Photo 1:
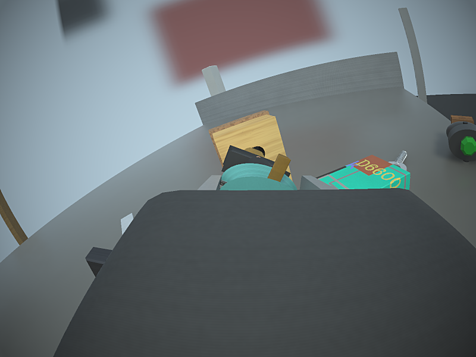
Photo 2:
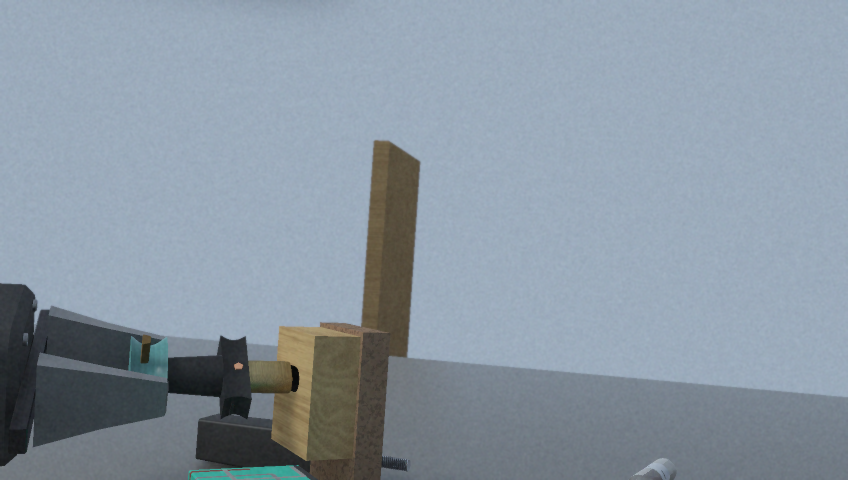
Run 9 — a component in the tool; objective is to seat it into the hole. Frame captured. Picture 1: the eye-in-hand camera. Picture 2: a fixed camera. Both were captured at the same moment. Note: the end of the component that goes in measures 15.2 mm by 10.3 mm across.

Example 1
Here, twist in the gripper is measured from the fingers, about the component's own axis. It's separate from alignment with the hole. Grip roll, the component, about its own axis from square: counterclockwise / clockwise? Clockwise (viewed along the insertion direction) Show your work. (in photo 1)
Across its tip, its midline runs from (243, 152) to (262, 159)
Square in the fingers, that would run from (242, 155) to (263, 155)
So it's rolled about 21° clockwise
So: Clockwise
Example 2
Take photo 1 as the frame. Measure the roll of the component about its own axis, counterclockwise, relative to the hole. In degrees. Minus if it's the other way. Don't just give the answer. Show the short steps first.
Across its tip, its midline runs from (243, 152) to (262, 159)
Matched to the hole, that would run from (243, 158) to (262, 152)
So it's rolled about 39° clockwise
So: -39
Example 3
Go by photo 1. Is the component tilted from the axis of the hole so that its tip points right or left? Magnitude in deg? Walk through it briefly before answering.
Tip at (253, 155)
50 mm back along its center line: (260, 188)
If it were straight, that would be at (275, 182)
The difference has a component of 15.3 px left
At about 2.04 px/mm, that's 15.3 / 2.04 = 7.5 mm
Its tail end leans asin(7.5 / 50) = 9° that way, so its tip points right
So: 9° right
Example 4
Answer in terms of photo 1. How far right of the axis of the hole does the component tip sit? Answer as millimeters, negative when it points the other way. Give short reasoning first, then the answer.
Tip at (253, 155), hole at (253, 155)
Gap along the axis ≈ 1.2 mm
Pushed straight in, it lands at (252, 155)
Its miss has a component of 1.3 px left
Scale that way ≈ 1.41 px/mm
Offset = 1.3 / 1.41 = 0.9 mm
So: -0.9
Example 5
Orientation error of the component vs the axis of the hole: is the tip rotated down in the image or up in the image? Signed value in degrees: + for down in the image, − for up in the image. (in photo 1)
-3
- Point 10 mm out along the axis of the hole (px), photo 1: (257, 159)
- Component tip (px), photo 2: (289, 377)
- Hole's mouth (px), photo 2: (292, 378)
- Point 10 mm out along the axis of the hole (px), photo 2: (271, 378)
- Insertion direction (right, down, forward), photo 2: [0.88, 0.07, 0.48]
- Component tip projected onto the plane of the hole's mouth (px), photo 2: (292, 377)
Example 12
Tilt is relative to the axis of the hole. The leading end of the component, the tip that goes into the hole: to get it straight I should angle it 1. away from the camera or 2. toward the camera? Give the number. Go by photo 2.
1
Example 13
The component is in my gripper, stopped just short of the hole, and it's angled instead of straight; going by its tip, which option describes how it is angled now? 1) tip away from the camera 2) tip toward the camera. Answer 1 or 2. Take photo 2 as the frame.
2
